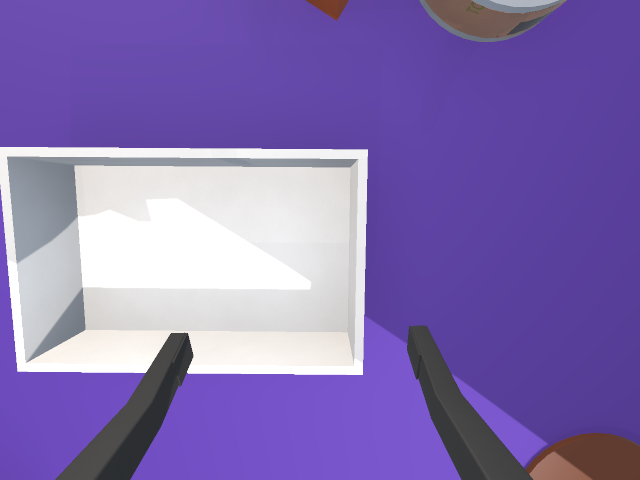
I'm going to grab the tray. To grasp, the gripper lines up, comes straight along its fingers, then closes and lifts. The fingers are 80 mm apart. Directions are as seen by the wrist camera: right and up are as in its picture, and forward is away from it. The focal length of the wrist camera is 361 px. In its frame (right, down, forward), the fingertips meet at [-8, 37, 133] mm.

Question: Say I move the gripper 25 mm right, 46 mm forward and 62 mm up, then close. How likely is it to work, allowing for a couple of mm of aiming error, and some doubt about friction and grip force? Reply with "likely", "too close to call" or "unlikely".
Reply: likely
